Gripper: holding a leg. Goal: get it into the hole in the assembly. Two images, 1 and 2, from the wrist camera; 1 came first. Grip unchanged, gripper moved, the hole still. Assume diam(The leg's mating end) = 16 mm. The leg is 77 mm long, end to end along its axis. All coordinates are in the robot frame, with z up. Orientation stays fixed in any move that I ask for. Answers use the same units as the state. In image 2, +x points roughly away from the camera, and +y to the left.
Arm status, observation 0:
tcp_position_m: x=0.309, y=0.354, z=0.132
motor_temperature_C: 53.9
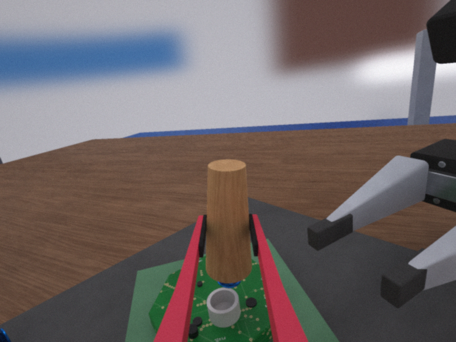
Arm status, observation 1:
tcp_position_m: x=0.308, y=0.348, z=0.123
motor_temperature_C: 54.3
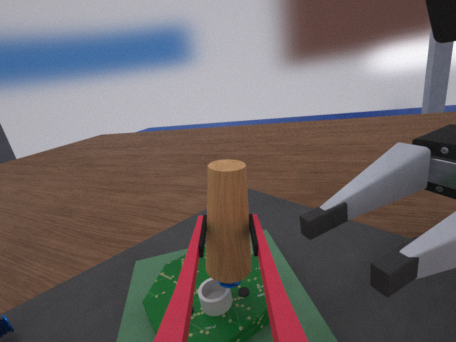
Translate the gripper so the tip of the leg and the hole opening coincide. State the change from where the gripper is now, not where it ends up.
x=0.004, y=0.011, z=-0.009

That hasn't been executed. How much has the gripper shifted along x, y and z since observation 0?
x=-0.001, y=-0.006, z=-0.009

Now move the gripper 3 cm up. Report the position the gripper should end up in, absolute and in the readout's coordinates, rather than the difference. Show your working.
Now at x=0.308, y=0.348, z=0.123
Move by x=0.000, y=0.000, z=0.030
x: 0.308 + 0.000 = 0.308
y: 0.348 + 0.000 = 0.348
z: 0.123 + 0.030 = 0.153
So: x=0.308, y=0.348, z=0.153

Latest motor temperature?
54.3 C
